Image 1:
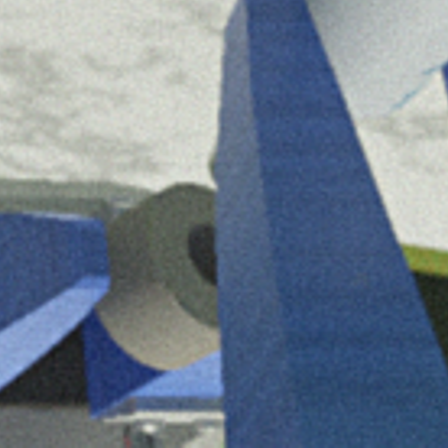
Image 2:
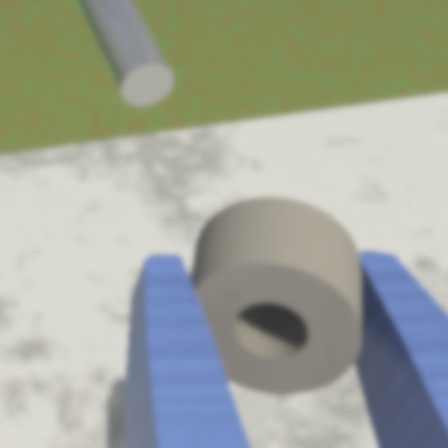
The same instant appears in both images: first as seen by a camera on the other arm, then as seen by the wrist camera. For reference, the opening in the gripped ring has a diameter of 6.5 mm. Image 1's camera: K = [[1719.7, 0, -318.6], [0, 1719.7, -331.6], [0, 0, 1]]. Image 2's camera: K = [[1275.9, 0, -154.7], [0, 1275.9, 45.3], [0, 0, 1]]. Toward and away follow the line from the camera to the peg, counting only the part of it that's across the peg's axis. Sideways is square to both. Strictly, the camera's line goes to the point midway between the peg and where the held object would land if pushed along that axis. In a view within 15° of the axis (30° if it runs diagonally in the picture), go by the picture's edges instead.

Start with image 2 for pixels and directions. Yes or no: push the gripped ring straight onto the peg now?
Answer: No. Swing the gripped ring's rear end 19° right and 19° farther from the camera, pivoting on its leading end. Shift the gripped ring 3.5 mm left and 2.8 mm closer to the camera. Then slide it straight on.

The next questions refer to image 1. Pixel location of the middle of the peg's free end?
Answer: (244, 169)

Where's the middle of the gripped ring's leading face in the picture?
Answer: (214, 256)

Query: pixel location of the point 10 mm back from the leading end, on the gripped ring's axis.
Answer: (150, 290)

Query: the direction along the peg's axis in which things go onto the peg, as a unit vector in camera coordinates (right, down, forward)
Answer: [0.00, -0.57, -0.82]

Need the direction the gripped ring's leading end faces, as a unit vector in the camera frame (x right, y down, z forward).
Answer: [0.44, -0.59, -0.68]

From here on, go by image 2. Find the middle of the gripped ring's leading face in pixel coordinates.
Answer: (275, 259)

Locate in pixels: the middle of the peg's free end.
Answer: (147, 85)

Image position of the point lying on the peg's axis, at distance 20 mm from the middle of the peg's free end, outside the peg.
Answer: (208, 208)

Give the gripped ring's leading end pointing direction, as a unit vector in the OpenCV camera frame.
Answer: [0.32, -0.48, 0.81]

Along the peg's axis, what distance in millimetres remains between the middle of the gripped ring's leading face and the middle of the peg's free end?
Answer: 27.0 mm

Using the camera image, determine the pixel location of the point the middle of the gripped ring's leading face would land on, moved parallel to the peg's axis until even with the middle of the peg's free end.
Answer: (183, 87)

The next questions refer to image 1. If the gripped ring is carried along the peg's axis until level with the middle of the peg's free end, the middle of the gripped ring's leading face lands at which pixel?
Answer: (294, 163)

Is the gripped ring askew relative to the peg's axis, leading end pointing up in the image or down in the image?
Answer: Up

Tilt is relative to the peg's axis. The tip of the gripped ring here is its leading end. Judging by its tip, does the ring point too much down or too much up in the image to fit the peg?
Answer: up
